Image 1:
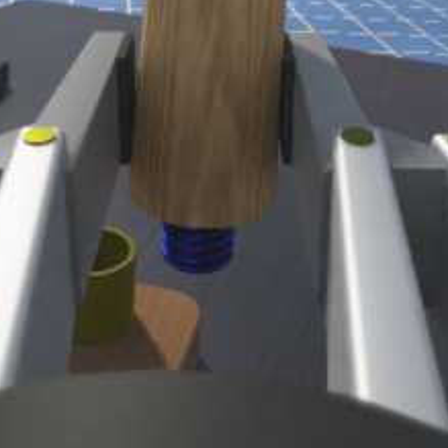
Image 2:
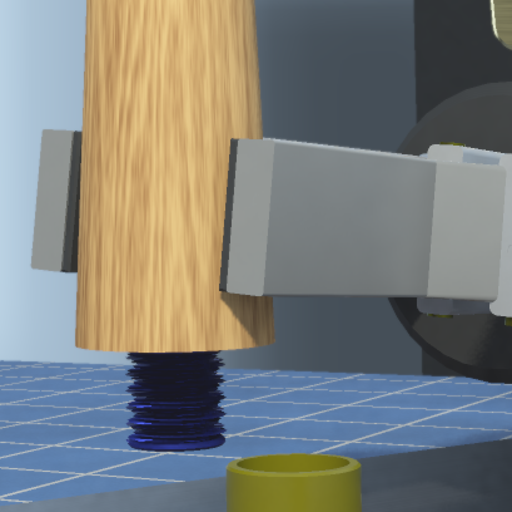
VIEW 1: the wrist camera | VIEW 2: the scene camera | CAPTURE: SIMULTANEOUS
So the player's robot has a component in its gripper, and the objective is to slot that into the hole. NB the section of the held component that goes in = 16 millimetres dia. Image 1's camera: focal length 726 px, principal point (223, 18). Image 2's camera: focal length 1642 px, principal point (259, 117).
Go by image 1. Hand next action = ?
Shift the component 22.9 mm left and 2.3 mm to the far side. Then slide it straight in.
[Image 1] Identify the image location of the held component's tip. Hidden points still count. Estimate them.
(197, 254)
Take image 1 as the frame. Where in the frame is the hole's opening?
(91, 249)
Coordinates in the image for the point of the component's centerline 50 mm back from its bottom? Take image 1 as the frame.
(213, 32)
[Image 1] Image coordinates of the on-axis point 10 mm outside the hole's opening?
(92, 207)
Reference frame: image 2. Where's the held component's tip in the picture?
(176, 444)
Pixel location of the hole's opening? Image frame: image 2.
(293, 463)
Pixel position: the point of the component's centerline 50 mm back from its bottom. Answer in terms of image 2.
(172, 124)
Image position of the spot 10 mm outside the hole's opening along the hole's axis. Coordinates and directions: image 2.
(291, 394)
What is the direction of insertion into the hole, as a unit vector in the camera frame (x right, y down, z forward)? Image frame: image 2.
[0.02, 1.00, -0.05]
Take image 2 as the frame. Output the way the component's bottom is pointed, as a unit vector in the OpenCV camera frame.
[0.02, 1.00, -0.05]
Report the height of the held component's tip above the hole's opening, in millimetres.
0.9 mm
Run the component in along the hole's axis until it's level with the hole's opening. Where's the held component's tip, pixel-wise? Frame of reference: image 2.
(176, 450)
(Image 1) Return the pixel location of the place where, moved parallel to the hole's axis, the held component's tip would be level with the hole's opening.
(196, 258)
